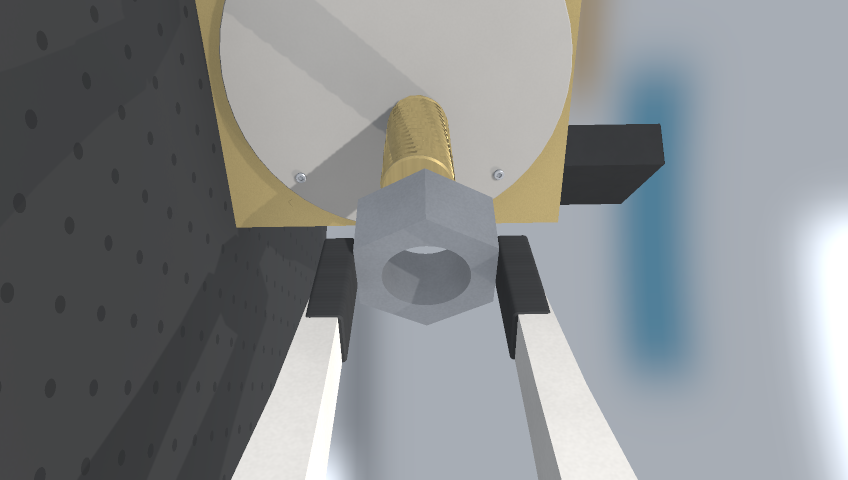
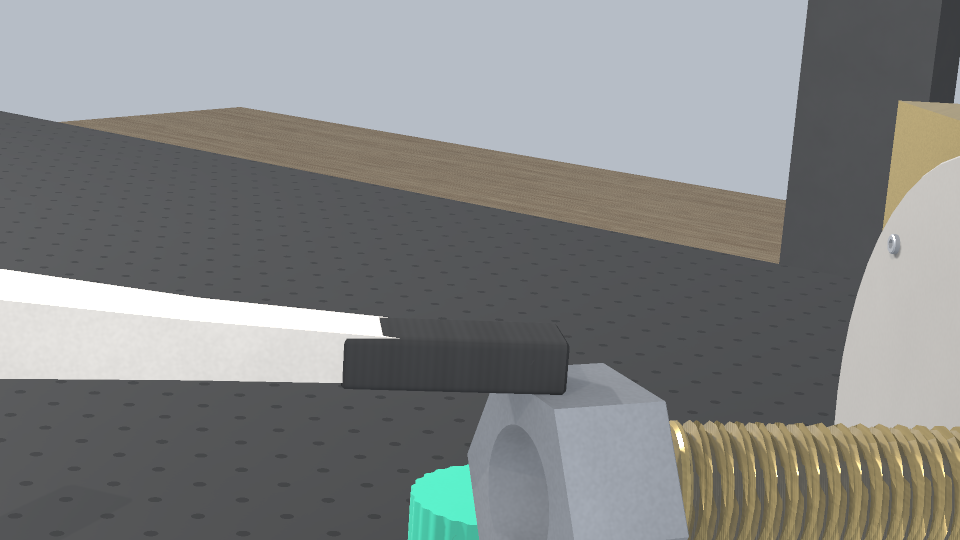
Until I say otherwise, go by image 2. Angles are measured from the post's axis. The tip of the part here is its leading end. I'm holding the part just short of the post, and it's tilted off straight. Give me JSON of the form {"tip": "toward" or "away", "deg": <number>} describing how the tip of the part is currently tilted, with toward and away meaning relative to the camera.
{"tip": "away", "deg": 15}
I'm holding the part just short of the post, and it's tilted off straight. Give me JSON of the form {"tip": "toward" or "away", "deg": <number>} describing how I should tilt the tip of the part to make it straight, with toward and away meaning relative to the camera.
{"tip": "toward", "deg": 15}
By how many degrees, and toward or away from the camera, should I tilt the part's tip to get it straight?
15 degrees, toward the camera.
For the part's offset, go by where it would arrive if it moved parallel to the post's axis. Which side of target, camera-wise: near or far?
Near.
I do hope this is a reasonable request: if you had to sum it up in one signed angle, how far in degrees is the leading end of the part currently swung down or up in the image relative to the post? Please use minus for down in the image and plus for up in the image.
+6°
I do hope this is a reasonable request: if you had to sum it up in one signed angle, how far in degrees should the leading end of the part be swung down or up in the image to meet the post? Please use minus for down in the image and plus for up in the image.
-6°
